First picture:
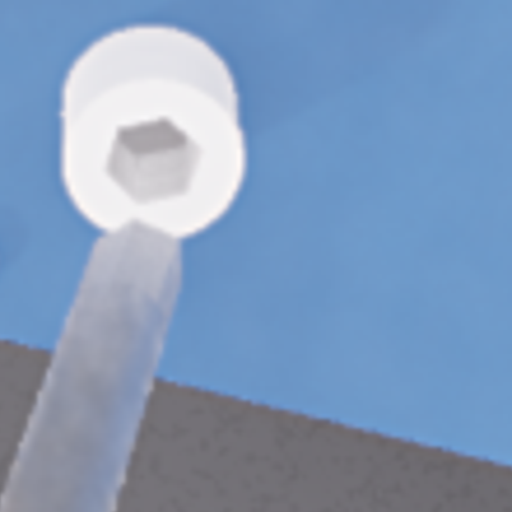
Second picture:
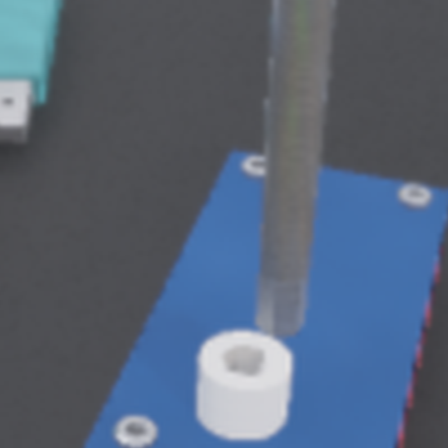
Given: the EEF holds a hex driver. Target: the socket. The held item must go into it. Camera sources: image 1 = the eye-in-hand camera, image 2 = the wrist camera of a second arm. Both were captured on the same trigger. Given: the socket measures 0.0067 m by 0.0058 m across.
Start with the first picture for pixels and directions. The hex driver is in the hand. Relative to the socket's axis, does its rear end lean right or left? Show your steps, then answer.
Tip at [140, 257]
20 mm back along its center line: [91, 403]
If it were straight, that would be at [149, 421]
The difference has a component of 56.7 px left
At about 17.47 px/mm, that's 56.7 / 17.47 = 3.2 mm
Its rear end leans asin(3.2 / 20) = 9° that way, so its tip points right
Answer: Left
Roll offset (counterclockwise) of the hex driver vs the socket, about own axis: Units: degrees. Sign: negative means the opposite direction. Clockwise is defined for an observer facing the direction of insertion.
+23
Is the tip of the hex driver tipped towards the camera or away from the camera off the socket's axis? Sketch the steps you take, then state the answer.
Tip at [140, 257]
20 mm back along its center line: [91, 403]
If it were straight, that would be at [149, 421]
The difference has a component of 19.5 px towards the camera
At about 14.97 px/mm, that's 19.5 / 14.97 = 1.3 mm
Its rear end leans asin(1.3 / 20) = 4° that way, so its tip points away from the camera
Answer: Away
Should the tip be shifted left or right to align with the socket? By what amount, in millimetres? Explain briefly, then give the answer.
Tip at [140, 257], socket at [153, 161]
Gap along the axis ≈ 6.5 mm
Pushed straight in, it lands at [137, 210]
Its miss has a component of 18.3 px left
Scale that way ≈ 15.52 px/mm
Offset = 18.3 / 15.52 = 1.2 mm
Answer: Right, 1.2 mm
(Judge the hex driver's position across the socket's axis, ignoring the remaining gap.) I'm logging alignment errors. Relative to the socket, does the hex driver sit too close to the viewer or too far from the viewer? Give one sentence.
It sits too far from the viewer.
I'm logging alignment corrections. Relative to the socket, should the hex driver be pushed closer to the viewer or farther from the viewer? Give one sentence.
It should be pushed closer to the viewer.
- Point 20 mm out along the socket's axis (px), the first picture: [163, 313]
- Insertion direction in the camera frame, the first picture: [-0.04, -0.53, 0.85]
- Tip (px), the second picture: [280, 323]
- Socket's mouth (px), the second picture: [246, 360]
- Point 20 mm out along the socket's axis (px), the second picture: [260, 223]
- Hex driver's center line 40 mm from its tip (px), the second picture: [301, 42]
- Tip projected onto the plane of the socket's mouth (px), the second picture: [275, 365]
